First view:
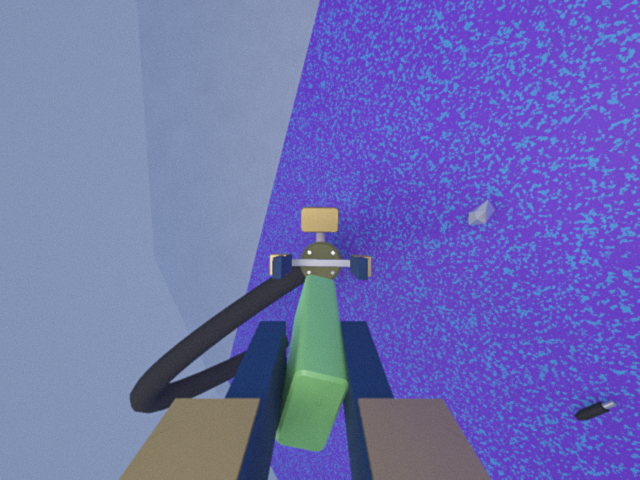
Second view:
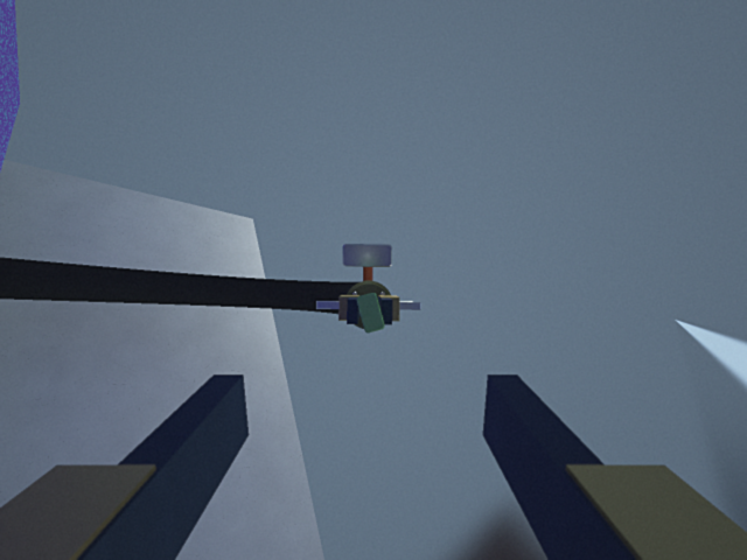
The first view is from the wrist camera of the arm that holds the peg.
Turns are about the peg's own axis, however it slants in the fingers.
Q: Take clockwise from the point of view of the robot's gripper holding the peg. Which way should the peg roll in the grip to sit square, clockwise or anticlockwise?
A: Anticlockwise
